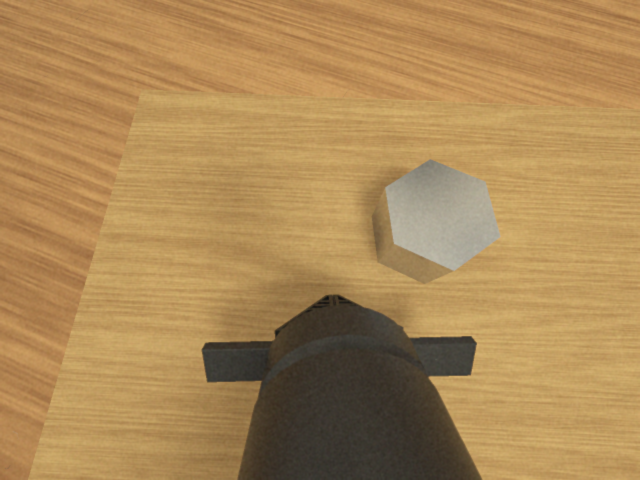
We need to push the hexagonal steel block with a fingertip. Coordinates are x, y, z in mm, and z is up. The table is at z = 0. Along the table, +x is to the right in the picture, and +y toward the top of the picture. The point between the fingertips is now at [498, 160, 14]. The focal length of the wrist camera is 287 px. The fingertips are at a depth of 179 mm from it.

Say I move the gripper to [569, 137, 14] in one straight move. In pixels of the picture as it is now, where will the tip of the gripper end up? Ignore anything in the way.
[450, 341]

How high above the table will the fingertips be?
14 mm

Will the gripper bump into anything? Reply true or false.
false
